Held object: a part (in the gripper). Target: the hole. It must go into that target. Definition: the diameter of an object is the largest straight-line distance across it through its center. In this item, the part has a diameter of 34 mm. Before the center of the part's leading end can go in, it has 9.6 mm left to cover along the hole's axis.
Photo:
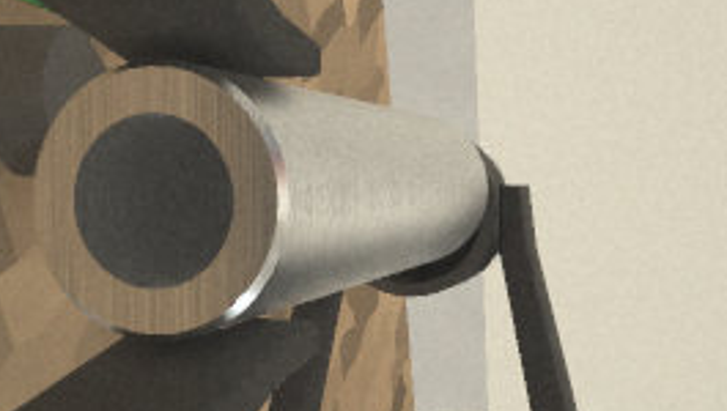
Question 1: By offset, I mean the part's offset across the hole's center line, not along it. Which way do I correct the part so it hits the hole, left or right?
left
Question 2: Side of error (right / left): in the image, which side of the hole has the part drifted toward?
Right
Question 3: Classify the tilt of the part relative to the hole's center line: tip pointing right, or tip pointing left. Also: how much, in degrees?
0.8 degrees right
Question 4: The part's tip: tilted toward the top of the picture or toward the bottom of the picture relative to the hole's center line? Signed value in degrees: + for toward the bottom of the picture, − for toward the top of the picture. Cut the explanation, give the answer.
-1.1
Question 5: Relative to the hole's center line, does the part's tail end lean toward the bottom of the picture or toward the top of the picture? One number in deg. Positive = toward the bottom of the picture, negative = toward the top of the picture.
1.1
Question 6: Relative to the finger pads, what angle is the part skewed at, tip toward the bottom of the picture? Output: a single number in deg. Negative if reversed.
-1.1
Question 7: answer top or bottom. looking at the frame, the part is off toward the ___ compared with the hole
top
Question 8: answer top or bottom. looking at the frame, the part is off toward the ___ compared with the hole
top
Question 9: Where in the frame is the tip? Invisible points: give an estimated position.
(412, 189)
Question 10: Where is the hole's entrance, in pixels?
(408, 211)
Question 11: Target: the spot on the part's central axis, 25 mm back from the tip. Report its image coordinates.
(385, 190)
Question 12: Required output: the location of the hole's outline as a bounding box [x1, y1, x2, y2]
[339, 138, 482, 283]
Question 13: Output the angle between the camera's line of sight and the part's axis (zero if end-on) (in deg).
12.9
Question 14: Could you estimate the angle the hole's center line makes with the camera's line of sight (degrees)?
12.3
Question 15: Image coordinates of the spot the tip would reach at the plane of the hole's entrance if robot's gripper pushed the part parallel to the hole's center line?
(421, 189)
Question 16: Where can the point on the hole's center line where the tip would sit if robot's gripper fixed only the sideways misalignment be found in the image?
(399, 211)
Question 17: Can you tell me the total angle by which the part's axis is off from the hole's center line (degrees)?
1.3
